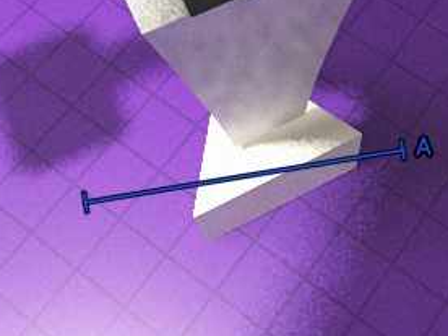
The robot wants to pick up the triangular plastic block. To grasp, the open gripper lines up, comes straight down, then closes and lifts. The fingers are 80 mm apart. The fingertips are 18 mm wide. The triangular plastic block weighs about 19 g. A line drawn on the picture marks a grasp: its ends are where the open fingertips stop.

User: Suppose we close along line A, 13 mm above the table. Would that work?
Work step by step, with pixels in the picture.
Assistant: Open fingertips: [85, 202] and [402, 150]
Way in: clear.
The fingers overlap it by 13 mm from their tips.
Width at the pads: 41 mm
Once gripped, the pads press on it about 10° from head-on.
Weight: about 19 g
Center of mass: [263, 147], 7 mm horizontally from the middle of where it's gripped
The pads can hold that.
Answer: Yes.
